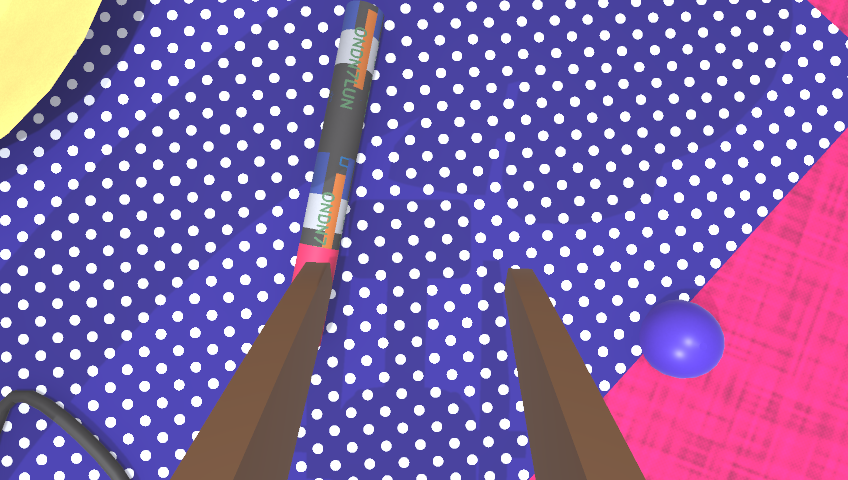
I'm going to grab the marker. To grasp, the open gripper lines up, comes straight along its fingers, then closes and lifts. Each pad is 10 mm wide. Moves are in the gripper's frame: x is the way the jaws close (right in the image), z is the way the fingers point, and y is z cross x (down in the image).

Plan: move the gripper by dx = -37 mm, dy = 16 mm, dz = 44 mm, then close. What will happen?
It's held firmly, and lifts cleanly.

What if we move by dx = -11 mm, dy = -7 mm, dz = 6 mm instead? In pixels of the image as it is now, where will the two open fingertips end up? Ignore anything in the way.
[298, 242] and [472, 248]

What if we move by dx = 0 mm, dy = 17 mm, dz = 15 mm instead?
[343, 285] and [493, 290]

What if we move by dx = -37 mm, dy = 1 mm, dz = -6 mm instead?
[203, 285] and [385, 290]
